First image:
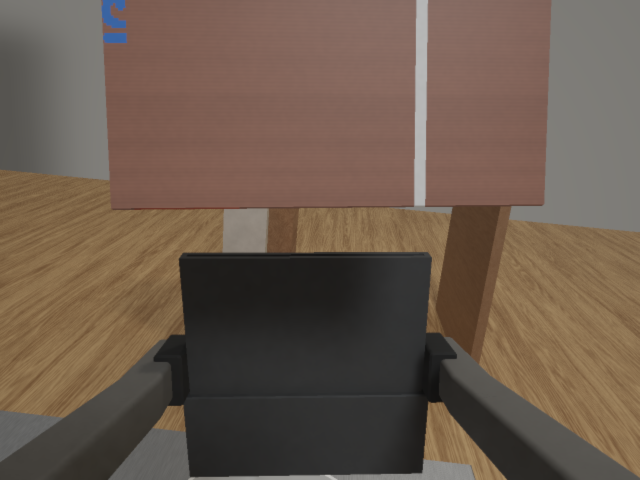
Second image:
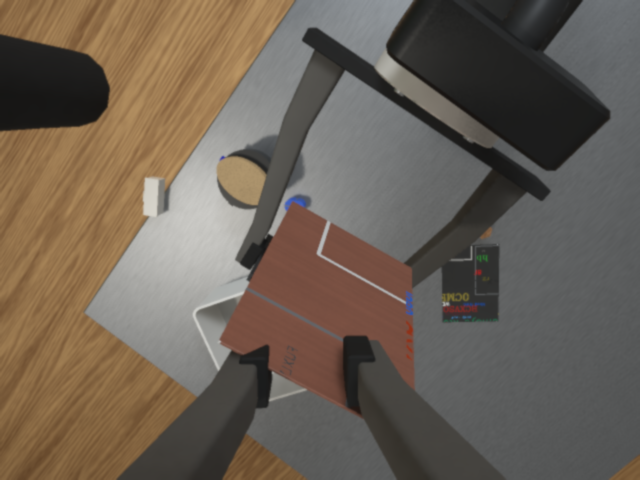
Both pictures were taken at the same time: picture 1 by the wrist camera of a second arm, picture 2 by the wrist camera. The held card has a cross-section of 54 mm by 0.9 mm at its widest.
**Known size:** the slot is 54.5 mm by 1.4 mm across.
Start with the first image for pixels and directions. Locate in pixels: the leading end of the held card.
(334,207)
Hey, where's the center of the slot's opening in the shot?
(306,255)
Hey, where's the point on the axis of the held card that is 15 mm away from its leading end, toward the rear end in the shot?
(333,84)
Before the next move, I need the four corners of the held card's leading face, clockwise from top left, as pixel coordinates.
(122,209), (125,209), (530,205), (533,206)
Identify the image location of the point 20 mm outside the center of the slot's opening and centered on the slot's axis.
(305,168)
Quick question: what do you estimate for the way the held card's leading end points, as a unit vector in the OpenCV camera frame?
[0.01, 1.00, 0.09]
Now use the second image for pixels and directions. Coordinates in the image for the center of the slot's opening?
(301,308)
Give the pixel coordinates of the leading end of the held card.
(352,235)
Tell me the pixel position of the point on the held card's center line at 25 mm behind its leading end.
(345,267)
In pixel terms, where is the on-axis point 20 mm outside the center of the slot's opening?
(297,328)
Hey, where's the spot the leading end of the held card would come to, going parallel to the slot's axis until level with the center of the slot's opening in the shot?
(351,221)
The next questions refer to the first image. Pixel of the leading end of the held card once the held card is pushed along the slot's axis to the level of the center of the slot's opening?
(331,367)
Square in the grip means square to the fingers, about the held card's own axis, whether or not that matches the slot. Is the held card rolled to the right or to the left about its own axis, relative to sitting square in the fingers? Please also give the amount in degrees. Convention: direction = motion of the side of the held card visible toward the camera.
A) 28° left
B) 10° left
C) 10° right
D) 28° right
A
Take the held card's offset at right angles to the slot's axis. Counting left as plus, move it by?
4.5 mm
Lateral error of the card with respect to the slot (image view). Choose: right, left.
Right
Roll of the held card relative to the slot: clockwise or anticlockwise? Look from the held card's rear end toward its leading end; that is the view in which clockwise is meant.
Anticlockwise
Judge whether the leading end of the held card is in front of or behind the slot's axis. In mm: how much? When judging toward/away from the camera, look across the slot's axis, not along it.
47.0 mm in front
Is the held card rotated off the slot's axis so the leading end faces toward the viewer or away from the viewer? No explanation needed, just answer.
Toward
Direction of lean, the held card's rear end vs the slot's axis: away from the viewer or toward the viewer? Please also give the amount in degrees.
12° away
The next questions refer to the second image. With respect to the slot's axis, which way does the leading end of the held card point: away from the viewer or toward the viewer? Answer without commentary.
Toward
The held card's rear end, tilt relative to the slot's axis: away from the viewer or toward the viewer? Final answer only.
Away
